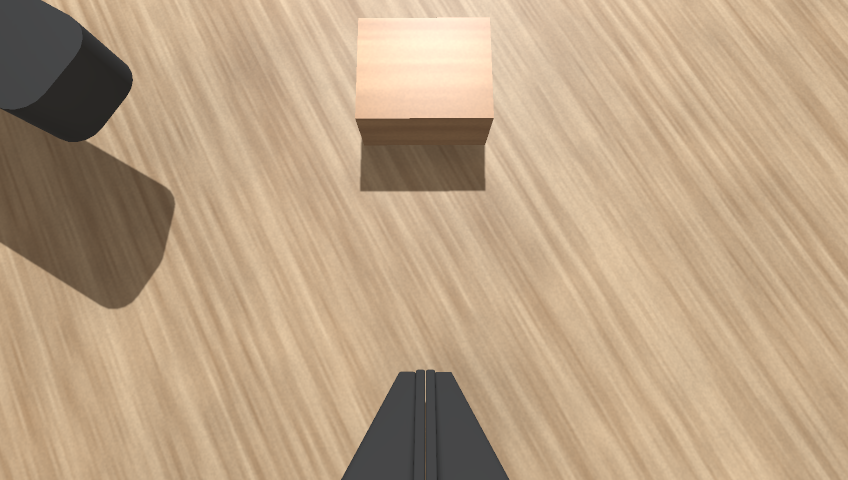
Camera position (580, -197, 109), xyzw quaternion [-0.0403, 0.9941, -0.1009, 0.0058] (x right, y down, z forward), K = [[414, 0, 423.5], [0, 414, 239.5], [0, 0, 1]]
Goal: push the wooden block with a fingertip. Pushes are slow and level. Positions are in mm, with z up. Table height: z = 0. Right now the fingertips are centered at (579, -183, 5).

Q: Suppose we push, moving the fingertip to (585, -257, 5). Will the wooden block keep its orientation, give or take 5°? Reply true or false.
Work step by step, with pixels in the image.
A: The push goes from (425, 386) to (424, 100).
In the image, it goes mostly up.
The center of mass is at (424, 84). Projected to the push's height, it's at (424, 90).
The push's line passes through the center of mass.
Pushing up, through the center of mass, slides it with almost no turn.
Answer: true

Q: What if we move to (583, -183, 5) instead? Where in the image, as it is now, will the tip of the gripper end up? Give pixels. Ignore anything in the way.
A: (408, 384)

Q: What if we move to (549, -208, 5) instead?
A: (553, 288)

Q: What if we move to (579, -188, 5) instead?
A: (427, 360)

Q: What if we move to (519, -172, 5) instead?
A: (680, 458)

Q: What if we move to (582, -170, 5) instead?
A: (408, 441)
